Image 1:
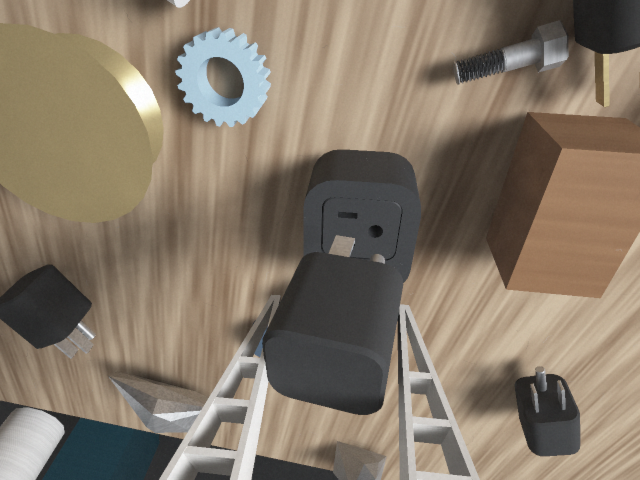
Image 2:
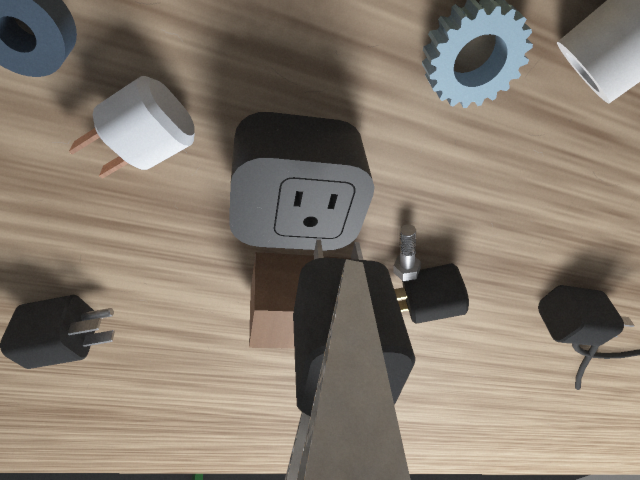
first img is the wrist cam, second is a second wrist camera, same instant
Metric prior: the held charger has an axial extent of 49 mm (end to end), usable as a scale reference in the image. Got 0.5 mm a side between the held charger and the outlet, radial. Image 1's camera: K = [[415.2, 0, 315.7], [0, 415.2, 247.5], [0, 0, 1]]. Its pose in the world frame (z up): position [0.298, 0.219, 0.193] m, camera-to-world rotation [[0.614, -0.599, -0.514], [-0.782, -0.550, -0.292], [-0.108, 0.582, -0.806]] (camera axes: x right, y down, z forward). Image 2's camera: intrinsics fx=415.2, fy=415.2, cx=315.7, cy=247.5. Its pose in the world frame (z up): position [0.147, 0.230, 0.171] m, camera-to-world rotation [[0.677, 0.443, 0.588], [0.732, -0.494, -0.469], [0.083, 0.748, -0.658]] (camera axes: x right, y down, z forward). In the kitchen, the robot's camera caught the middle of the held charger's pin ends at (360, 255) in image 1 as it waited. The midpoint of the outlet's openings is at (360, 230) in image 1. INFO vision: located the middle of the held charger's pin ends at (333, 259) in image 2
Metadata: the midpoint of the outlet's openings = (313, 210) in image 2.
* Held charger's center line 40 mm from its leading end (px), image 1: (330, 349)
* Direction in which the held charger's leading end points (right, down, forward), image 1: [0.27, -0.59, 0.76]
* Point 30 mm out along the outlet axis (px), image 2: (320, 274)
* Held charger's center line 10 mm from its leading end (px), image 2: (336, 279)
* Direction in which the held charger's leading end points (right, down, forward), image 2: [-0.07, -0.63, 0.78]
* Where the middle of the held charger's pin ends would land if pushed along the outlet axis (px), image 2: (326, 212)
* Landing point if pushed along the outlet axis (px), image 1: (361, 218)

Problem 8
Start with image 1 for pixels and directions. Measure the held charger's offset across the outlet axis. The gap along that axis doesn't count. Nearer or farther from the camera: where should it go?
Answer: farther

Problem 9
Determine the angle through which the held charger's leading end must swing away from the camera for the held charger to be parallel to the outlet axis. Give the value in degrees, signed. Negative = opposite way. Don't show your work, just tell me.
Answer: 2

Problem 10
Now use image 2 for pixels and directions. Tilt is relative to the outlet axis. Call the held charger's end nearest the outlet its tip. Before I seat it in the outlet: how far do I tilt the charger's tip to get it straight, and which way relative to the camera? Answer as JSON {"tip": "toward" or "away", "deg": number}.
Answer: {"tip": "toward", "deg": 10}

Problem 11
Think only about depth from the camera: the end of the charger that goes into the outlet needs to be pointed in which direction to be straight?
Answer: Toward the camera
